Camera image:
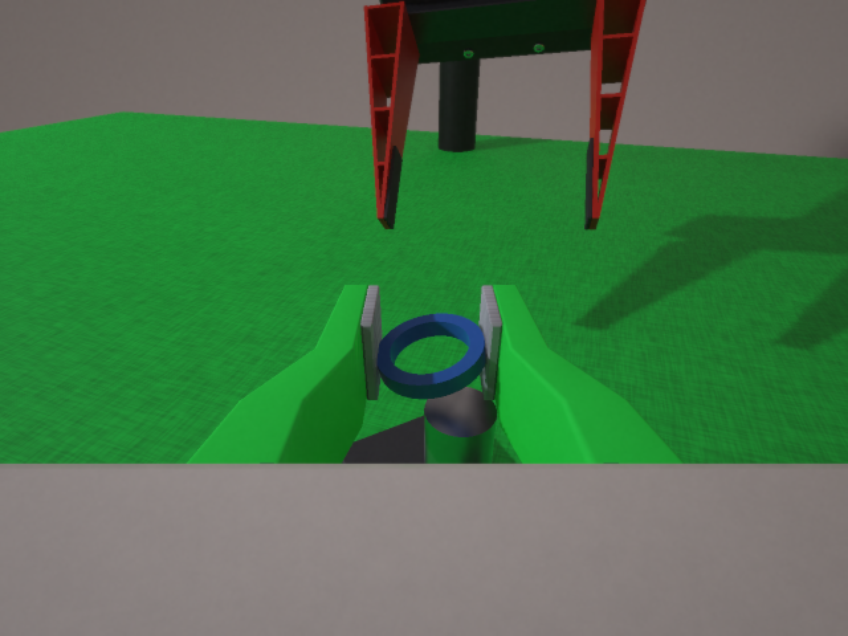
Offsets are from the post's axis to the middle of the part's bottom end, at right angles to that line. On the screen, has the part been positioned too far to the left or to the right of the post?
It has been positioned too far to the left.
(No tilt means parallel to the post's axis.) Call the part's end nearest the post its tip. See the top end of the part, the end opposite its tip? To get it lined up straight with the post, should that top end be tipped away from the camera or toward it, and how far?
Away from the camera, 4 degrees.
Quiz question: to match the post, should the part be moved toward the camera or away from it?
Toward it
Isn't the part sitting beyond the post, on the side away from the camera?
Yes
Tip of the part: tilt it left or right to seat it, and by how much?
Left by 10°
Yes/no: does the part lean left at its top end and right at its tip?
yes
